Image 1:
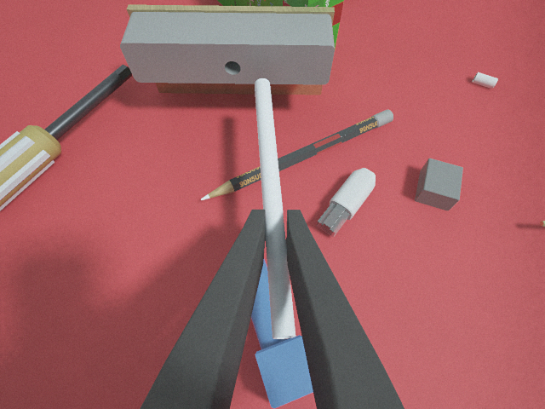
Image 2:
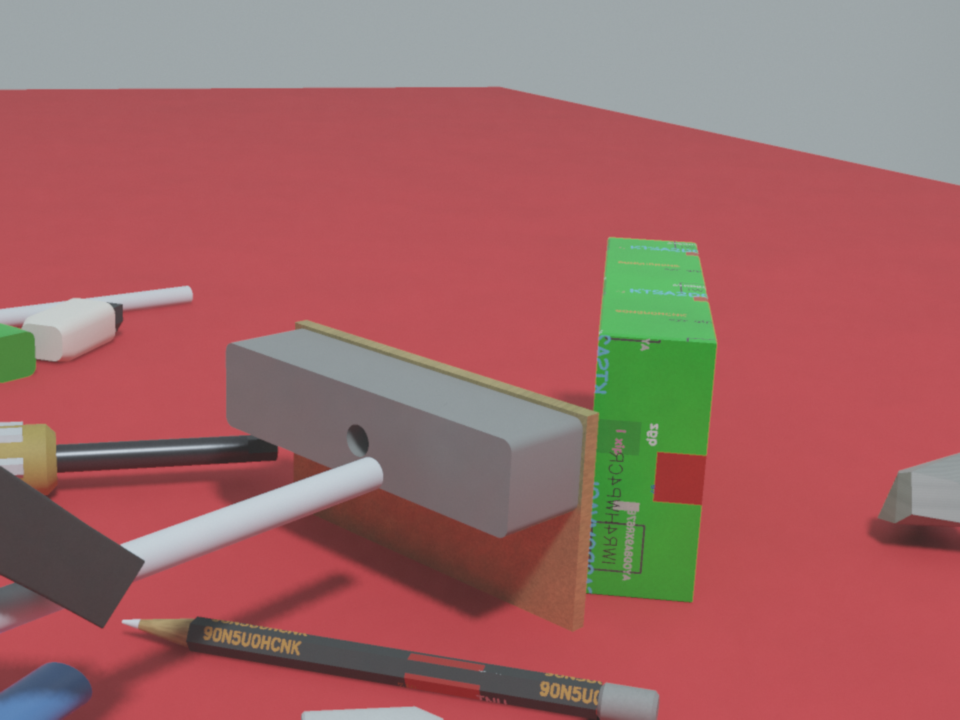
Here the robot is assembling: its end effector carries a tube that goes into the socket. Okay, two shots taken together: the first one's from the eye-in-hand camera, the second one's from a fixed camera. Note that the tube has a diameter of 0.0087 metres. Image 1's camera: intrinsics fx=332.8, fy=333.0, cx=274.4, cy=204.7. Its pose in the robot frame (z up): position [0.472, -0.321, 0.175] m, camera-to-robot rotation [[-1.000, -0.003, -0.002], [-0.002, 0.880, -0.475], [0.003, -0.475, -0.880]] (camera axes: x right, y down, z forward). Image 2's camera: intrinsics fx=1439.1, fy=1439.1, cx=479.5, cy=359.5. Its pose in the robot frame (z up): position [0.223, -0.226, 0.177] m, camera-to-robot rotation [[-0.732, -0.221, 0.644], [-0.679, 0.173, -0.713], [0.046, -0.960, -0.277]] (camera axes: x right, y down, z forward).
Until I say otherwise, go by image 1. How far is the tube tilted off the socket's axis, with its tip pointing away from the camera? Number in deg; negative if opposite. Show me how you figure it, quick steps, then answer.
If it were straight, the tube would be seen about 42° from end-on
It's seen about 42° from end-on
Its back end leans 42 - 42 = 0°
=> 0
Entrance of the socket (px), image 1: (232, 68)
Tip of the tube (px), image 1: (262, 84)
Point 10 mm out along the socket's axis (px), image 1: (231, 80)
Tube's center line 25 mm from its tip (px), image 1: (265, 118)
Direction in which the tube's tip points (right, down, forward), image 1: [-0.08, -0.88, 0.47]
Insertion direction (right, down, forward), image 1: [0.01, -0.88, 0.47]
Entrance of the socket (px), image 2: (357, 440)
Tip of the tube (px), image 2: (370, 473)
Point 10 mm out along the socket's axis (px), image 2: (329, 448)
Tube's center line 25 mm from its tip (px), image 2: (302, 498)
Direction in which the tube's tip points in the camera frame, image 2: [0.62, -0.19, 0.76]
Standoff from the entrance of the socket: 10.7 mm
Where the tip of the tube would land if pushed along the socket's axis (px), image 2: (400, 464)
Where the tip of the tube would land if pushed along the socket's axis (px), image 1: (262, 71)
